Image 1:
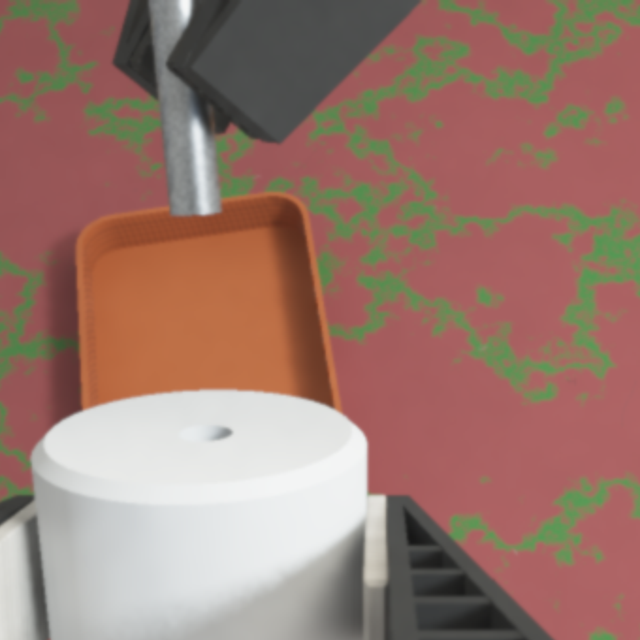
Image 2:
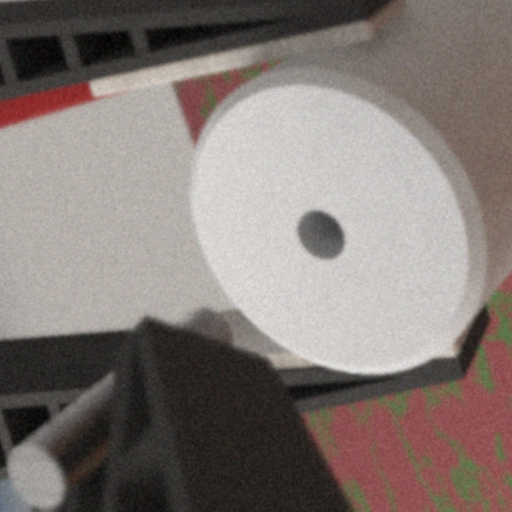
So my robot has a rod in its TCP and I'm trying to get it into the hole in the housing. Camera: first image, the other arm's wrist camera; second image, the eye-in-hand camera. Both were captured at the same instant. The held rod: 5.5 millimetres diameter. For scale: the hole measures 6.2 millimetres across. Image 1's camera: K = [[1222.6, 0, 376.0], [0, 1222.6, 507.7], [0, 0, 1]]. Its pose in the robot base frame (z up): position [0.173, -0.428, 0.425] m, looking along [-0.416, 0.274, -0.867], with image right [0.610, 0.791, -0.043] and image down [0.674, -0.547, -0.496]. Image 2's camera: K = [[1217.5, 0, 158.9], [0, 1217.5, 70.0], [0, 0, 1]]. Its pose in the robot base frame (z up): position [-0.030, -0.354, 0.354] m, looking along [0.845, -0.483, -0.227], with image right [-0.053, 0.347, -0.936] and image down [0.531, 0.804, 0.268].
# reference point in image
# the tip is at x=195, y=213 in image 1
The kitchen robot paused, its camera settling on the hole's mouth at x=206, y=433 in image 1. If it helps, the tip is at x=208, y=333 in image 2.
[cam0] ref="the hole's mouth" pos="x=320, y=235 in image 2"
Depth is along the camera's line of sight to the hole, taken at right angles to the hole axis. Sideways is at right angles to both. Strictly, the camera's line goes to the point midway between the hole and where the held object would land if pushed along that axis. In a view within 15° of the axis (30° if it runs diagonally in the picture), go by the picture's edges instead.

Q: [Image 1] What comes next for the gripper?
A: Swing the rod's tail end 2° right and 4° to the near side, pivoting on its tip. Then slide it straight in.
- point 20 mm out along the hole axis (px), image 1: x=196, y=257
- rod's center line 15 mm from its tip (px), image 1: x=182, y=64
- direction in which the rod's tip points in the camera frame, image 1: [0.05, 0.95, 0.30]
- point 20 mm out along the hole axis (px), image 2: x=231, y=311
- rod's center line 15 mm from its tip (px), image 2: x=126, y=400
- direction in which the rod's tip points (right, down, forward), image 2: [0.52, -0.23, 0.82]
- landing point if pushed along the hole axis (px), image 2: x=321, y=236
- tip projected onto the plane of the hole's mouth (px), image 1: x=207, y=433
